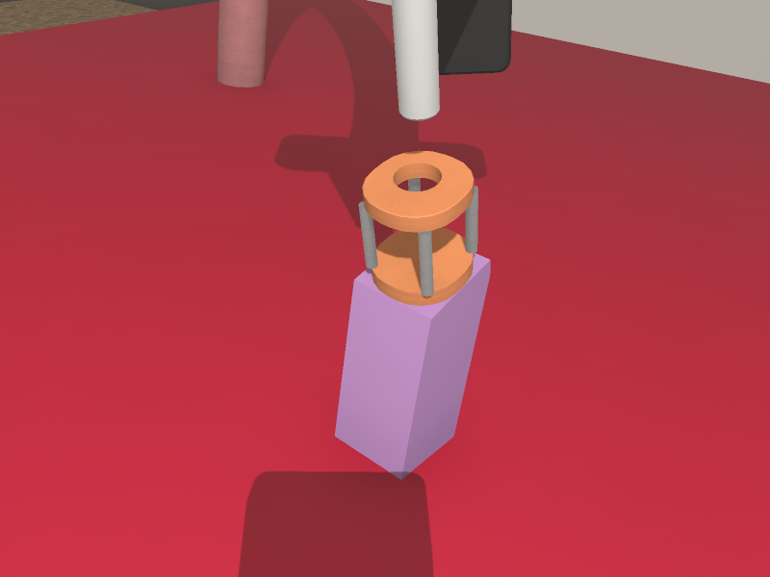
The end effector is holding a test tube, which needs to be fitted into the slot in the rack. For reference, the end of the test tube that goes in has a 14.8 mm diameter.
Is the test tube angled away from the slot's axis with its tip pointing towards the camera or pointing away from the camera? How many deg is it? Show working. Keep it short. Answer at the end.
If it were straight, the test tube would be seen about 59° from end-on
It's seen about 60° from end-on
Its back end leans 60 - 59 = 1° away from the camera, so its tip points towards the camera
Answer: 1 degree towards
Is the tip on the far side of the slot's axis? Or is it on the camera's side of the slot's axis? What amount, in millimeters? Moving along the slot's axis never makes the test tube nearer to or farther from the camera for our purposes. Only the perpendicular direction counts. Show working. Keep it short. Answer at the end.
Tip at [419, 111], slot at [417, 177]
Gap along the axis ≈ 26.5 mm
Pushed straight in, it lands at [422, 171]
Its miss has a component of 5.2 px away from the camera
Scale that way ≈ 1.51 px/mm
Offset = 5.2 / 1.51 = 3.4 mm
Answer: 3.4 mm to the far side
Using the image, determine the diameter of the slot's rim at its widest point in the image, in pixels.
49
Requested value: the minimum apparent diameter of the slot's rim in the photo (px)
28
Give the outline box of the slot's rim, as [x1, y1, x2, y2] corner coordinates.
[393, 163, 441, 191]
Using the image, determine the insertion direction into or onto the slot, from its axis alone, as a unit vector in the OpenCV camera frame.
[0.08, 0.72, 0.69]
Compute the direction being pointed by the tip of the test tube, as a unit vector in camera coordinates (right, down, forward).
[0.08, 0.73, 0.68]
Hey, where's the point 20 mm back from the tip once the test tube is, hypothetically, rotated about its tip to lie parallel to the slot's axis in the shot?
[417, 60]
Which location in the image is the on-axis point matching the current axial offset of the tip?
[414, 116]
